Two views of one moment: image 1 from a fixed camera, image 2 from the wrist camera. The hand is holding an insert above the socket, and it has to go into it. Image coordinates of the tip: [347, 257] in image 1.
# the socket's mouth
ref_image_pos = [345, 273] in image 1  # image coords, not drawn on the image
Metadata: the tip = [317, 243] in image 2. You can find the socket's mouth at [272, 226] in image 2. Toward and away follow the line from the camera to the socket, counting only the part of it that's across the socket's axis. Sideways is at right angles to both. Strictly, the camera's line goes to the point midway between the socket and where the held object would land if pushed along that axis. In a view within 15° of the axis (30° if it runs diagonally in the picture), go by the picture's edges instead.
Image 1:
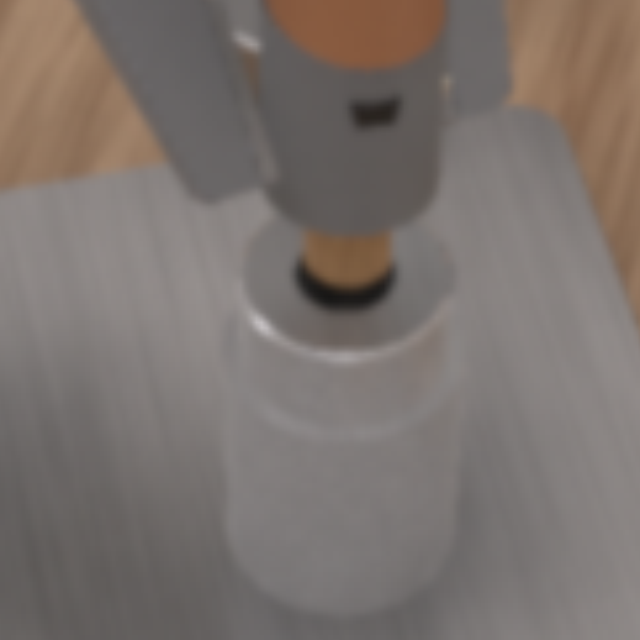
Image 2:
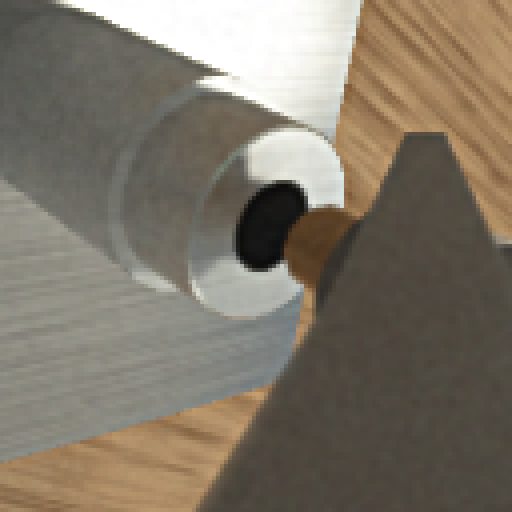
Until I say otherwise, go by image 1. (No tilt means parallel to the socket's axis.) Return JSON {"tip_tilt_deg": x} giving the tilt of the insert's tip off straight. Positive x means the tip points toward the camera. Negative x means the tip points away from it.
{"tip_tilt_deg": 7}
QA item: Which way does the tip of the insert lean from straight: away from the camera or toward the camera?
The tip leans 7° toward the camera.
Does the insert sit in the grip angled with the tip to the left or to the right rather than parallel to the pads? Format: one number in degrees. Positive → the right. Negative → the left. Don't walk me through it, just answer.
0
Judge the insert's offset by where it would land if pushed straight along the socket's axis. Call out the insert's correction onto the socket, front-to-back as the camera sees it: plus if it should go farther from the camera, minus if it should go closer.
+2.2 mm
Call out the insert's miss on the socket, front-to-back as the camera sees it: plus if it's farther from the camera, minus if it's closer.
-2.2 mm
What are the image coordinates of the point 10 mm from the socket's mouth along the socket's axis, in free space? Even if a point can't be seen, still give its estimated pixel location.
[346, 216]
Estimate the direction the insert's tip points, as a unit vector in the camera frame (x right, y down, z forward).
[0.00, 0.69, 0.73]
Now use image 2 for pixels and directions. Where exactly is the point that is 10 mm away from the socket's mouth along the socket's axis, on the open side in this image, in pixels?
[332, 259]
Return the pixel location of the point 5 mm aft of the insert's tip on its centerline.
[344, 260]
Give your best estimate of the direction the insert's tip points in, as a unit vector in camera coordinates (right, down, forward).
[-0.68, -0.28, 0.68]
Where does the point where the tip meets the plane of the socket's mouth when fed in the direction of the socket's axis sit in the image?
[285, 226]
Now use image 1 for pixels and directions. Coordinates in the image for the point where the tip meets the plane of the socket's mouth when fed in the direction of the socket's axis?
[347, 288]
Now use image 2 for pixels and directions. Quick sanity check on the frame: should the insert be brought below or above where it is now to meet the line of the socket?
Below
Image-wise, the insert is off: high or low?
High
